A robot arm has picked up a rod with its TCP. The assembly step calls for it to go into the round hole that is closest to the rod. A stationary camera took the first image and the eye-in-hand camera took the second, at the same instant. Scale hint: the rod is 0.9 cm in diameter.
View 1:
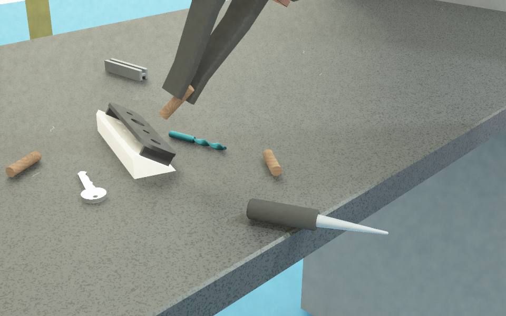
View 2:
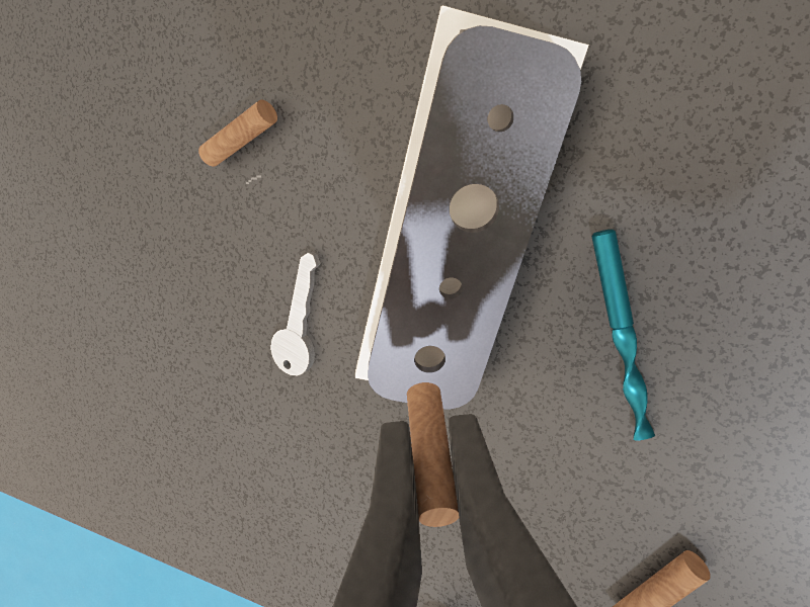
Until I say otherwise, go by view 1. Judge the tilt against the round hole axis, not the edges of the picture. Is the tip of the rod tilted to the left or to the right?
The tip is tilted to the left.

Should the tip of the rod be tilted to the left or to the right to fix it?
The tip should be tilted to the right.

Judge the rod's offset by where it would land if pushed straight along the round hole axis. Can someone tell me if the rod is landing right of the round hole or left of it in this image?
It's landing left of it.

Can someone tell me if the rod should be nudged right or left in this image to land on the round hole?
It should be nudged right.

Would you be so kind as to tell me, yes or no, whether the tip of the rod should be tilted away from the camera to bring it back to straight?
No
